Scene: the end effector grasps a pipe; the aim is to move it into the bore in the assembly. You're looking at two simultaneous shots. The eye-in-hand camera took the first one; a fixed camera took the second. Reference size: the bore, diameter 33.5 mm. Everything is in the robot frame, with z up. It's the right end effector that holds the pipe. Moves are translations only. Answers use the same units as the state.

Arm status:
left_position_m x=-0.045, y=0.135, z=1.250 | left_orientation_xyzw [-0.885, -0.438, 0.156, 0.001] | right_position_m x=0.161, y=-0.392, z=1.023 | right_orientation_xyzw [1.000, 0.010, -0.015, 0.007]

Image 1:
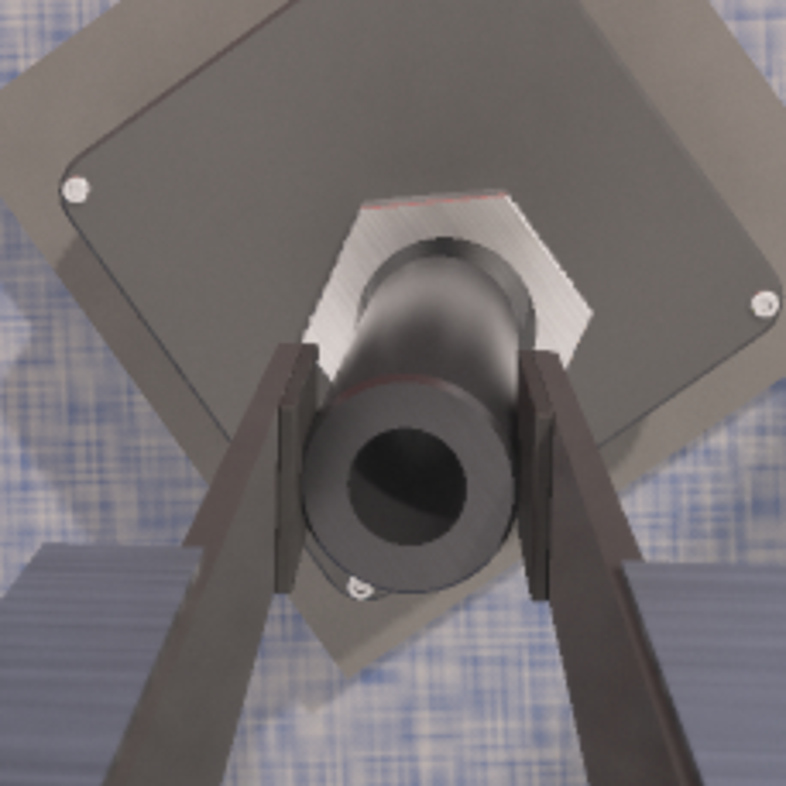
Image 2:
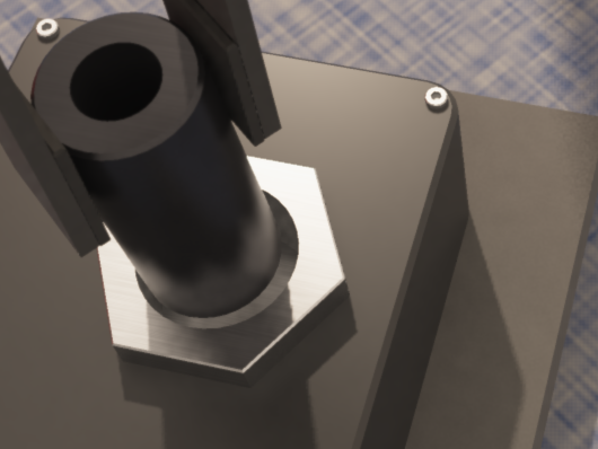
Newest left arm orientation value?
[-0.885, -0.438, 0.156, 0.001]
